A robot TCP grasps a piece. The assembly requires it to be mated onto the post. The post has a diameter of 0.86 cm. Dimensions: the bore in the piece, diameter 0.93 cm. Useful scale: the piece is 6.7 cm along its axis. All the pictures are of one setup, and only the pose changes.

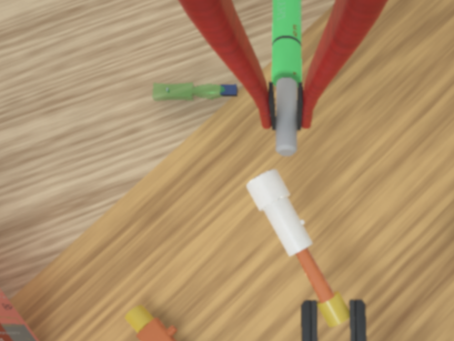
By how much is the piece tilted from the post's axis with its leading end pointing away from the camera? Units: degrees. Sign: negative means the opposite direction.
-12

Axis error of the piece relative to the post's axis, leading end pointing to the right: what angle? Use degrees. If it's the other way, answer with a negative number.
-30

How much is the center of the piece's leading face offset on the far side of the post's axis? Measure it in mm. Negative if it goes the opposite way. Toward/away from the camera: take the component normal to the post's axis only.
-1

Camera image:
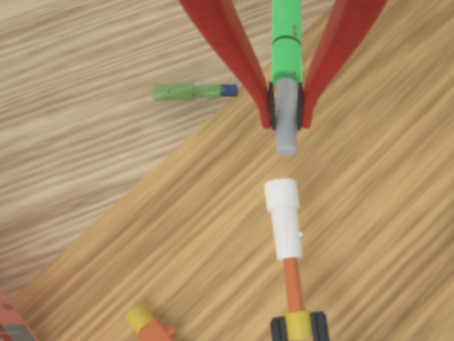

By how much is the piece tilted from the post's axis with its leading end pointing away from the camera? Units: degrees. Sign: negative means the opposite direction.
-4

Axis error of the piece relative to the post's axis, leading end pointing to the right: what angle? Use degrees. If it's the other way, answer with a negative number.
-8

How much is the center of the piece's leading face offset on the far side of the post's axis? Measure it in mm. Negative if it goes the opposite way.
10

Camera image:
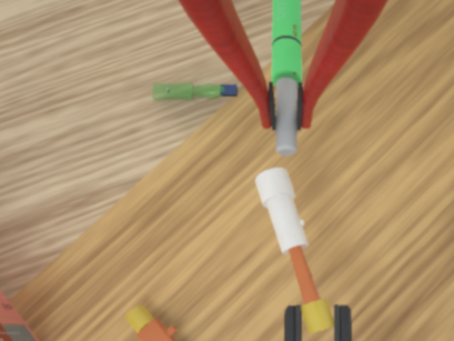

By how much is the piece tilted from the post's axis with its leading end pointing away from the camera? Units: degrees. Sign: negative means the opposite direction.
3

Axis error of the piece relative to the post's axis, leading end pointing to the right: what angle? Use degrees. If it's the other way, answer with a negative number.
-18

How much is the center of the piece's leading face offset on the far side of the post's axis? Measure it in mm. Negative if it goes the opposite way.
4

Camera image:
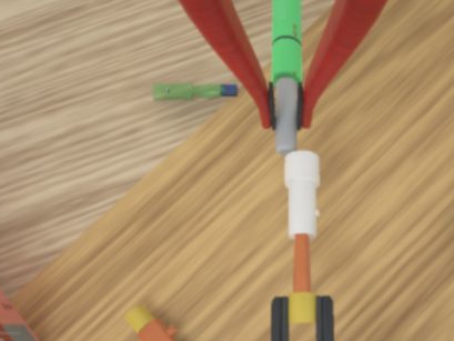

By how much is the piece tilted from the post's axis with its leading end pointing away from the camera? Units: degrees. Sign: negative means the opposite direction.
0

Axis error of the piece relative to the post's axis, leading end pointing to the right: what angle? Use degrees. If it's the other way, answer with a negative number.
0

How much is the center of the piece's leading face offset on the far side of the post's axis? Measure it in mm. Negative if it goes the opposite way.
-1

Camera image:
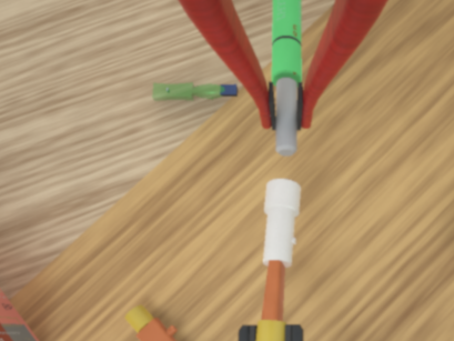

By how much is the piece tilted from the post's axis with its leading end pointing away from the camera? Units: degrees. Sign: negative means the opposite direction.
6

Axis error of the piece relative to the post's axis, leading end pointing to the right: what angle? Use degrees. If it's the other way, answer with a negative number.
4

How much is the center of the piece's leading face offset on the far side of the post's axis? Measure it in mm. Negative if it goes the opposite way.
2

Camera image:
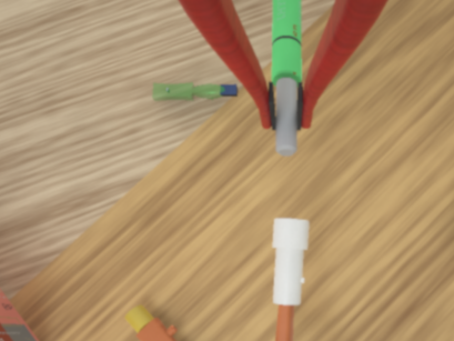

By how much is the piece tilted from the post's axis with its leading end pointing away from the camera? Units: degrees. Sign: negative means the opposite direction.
-11

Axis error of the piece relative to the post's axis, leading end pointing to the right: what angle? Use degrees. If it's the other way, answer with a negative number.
3

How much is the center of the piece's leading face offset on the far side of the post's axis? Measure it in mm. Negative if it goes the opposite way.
0

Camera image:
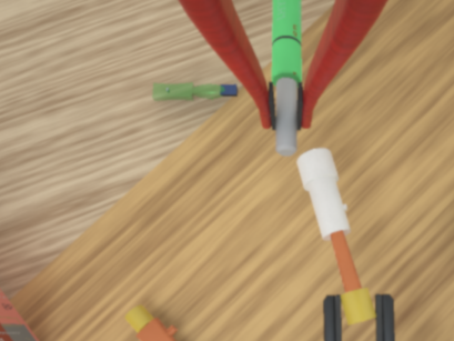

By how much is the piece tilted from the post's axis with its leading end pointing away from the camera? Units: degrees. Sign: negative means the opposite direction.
2

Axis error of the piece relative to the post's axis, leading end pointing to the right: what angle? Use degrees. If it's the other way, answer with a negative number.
-15

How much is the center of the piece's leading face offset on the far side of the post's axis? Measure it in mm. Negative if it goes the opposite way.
-6

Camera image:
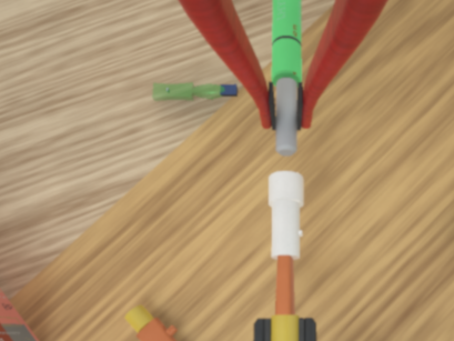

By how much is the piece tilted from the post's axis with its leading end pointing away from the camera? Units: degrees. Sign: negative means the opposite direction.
0

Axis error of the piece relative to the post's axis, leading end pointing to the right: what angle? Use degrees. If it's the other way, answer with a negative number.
0

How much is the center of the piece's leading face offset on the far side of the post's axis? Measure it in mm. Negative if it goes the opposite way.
0
